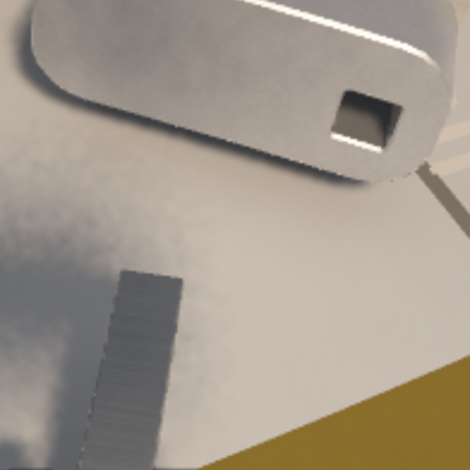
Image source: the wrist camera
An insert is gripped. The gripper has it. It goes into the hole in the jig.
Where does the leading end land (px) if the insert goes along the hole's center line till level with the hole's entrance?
[216, 91]
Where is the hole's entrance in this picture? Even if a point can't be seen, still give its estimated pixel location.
[365, 121]
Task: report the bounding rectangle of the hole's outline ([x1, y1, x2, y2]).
[329, 90, 403, 151]
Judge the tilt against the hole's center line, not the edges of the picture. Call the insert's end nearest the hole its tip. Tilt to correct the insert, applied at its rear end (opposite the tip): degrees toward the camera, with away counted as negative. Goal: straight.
-3°
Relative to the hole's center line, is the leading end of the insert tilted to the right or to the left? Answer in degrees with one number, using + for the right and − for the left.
-6
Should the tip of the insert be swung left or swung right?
It should be swung right.
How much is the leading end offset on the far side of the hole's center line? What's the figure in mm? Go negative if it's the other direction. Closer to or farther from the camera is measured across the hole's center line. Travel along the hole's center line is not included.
1.5
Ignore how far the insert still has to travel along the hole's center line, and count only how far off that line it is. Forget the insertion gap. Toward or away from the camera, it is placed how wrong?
Too far away from the camera
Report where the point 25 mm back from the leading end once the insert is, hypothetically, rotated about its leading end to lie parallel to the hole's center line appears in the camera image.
[94, 460]
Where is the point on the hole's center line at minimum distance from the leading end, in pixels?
[327, 332]
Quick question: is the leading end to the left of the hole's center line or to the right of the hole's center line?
Left
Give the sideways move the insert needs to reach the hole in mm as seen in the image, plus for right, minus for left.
+22.3 mm
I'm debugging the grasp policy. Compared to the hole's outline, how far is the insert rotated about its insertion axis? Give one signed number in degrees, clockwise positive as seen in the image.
-6°
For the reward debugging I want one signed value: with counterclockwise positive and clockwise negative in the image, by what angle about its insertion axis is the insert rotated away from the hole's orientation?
6°
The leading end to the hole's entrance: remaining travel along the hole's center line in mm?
40.0 mm
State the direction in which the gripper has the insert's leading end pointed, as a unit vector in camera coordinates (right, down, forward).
[0.18, -0.73, 0.66]
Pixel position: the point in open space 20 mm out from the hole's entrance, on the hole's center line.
[349, 217]
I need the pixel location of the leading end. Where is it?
[150, 293]
